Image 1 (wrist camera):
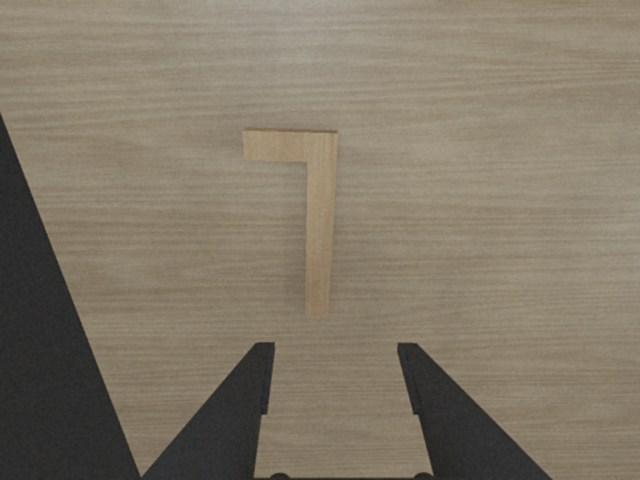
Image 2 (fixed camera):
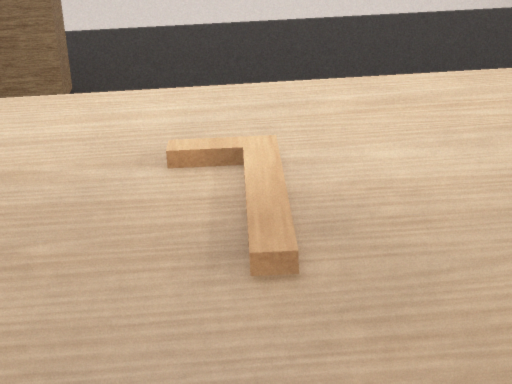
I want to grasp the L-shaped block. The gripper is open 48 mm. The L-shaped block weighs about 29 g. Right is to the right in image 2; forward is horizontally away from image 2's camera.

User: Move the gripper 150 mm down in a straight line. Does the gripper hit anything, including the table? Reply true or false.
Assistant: false
